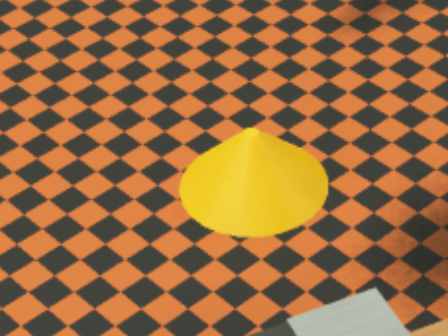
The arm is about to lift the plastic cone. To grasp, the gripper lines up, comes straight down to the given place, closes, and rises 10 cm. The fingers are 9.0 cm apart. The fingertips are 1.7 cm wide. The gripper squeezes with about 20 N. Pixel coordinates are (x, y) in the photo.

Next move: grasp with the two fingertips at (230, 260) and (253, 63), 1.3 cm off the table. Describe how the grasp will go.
It slips out of the fingers as they lift.
